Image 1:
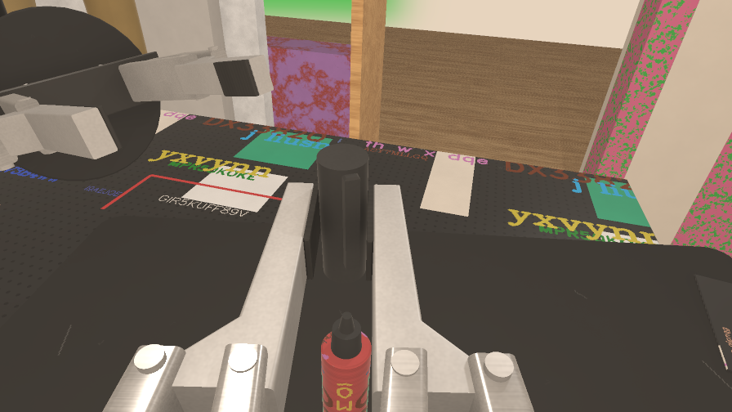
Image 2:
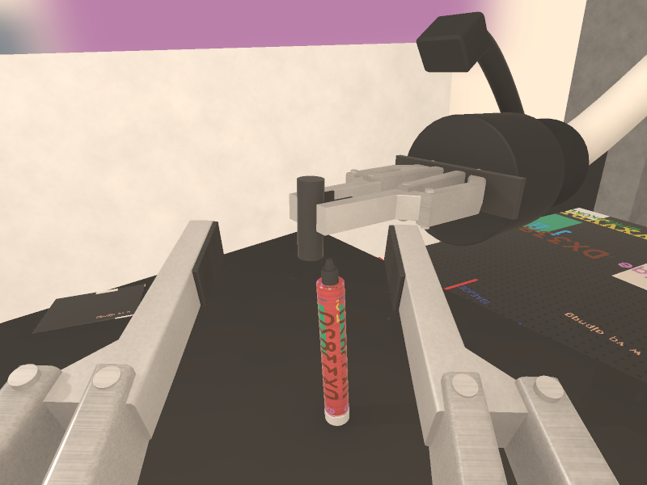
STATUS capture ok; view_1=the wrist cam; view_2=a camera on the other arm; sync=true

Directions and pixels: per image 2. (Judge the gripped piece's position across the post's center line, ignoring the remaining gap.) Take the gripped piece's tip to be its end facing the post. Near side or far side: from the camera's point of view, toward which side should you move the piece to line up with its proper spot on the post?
Far side
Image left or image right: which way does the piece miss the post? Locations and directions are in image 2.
Image left
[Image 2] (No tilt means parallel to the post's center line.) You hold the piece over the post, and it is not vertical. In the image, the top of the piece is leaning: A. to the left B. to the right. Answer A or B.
B
